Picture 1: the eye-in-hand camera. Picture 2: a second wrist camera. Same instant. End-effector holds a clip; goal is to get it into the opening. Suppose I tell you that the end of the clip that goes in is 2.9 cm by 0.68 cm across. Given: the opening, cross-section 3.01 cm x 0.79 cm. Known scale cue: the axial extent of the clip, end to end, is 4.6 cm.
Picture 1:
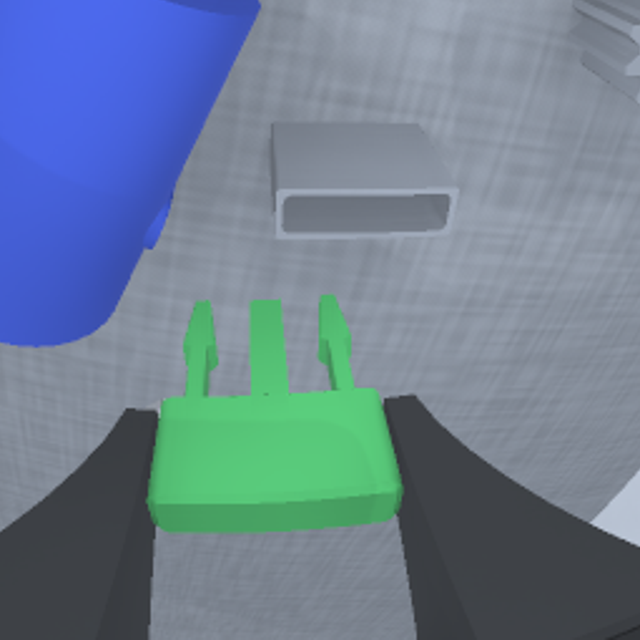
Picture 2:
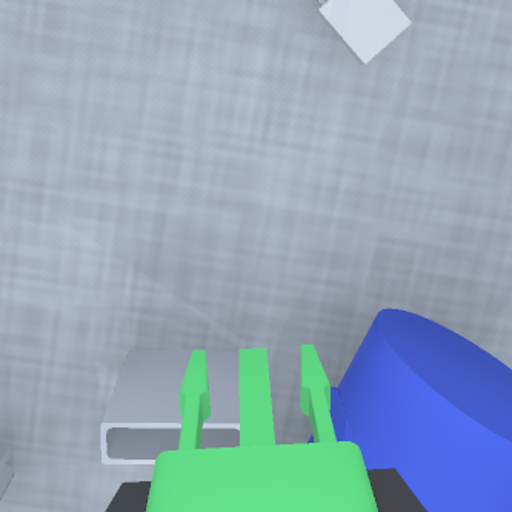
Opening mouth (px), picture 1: [367, 214]
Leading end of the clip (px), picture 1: [265, 312]
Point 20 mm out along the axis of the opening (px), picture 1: [390, 286]
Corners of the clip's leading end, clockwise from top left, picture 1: [195, 300], [334, 293], [334, 321], [198, 328]
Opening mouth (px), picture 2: [174, 443]
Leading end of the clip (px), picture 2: [253, 360]
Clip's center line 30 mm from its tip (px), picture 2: [259, 489]
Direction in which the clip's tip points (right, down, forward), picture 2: [-0.02, -0.22, 0.97]
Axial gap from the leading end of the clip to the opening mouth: 1.6 mm
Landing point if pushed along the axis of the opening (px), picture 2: [253, 356]
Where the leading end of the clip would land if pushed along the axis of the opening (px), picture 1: [265, 306]
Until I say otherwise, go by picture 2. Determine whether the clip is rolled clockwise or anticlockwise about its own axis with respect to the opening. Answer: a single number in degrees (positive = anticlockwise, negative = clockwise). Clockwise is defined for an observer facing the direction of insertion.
4
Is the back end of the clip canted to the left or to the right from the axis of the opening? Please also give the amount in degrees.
0°
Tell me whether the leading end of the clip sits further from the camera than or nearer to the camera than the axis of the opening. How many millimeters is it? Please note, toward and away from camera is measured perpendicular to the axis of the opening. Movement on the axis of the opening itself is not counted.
Nearer, 22.2 mm
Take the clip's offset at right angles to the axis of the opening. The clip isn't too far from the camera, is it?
No, it isn't.
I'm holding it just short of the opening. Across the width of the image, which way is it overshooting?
To the right.
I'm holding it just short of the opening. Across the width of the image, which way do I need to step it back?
To the left.
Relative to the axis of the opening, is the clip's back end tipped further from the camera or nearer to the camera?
Further
